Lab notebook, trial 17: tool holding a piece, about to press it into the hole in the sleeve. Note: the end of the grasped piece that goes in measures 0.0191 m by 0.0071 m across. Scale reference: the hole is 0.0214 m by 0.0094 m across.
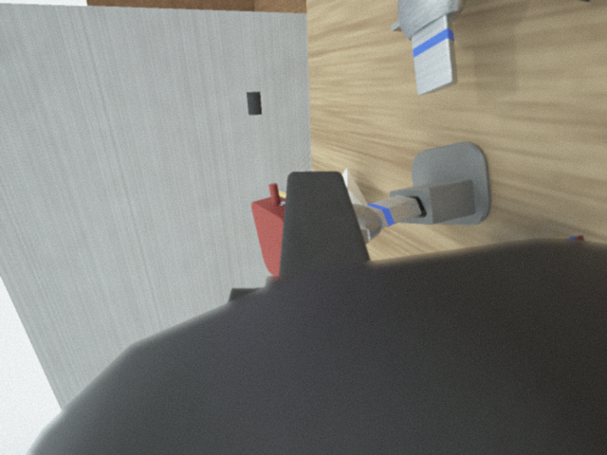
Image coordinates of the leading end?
(407, 203)

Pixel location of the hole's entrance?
(409, 206)

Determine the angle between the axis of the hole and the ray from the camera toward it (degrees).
51°

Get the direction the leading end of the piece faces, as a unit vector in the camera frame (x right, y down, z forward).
[0.89, -0.29, 0.35]

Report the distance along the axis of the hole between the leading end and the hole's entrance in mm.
3.2 mm

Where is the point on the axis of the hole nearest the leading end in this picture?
(403, 208)

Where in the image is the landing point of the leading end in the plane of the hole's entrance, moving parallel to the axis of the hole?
(412, 202)

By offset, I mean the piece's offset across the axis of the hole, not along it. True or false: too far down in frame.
False

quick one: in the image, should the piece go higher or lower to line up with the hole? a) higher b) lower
b

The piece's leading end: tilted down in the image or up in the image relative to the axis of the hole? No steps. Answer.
up

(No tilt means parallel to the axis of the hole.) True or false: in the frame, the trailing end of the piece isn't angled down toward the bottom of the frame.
False

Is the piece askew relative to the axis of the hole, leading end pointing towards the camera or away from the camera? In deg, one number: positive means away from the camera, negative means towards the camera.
-1

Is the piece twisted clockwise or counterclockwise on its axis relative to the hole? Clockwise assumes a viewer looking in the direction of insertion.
clockwise

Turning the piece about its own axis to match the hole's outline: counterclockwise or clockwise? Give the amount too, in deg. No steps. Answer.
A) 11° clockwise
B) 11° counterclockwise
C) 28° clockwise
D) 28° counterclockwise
B

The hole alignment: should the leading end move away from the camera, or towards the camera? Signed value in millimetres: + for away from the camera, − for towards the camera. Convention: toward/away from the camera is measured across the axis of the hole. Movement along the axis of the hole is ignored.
3.0

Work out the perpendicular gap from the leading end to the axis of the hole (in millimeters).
3.5 mm
